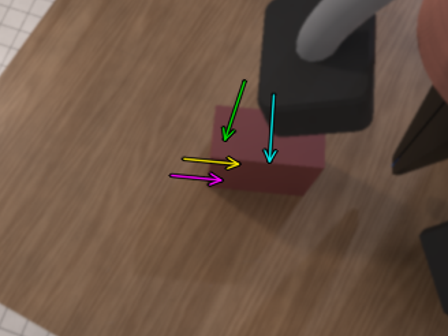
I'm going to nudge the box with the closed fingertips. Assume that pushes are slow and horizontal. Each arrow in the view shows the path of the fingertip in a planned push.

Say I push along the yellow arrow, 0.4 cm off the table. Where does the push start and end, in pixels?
From (183, 158) to (238, 164)

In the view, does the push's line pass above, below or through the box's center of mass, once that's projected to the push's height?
Through it

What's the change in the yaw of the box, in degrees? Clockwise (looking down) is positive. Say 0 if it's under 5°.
0
